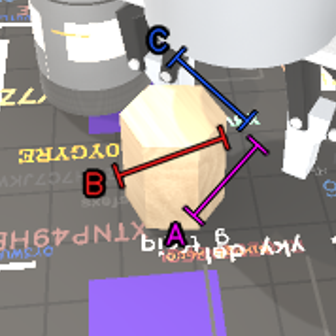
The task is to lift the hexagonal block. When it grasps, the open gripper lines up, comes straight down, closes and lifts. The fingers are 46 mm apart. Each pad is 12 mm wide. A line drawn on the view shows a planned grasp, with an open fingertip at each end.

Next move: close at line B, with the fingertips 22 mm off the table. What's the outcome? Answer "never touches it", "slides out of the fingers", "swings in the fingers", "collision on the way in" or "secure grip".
secure grip
